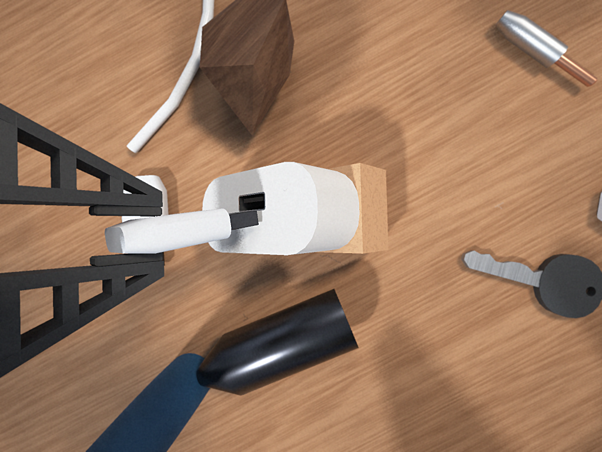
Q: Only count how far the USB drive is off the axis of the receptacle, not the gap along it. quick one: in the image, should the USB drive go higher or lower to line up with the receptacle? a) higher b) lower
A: a
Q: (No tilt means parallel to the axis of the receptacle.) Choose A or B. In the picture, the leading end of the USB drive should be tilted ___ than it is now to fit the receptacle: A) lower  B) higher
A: A
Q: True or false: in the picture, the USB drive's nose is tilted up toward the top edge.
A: True
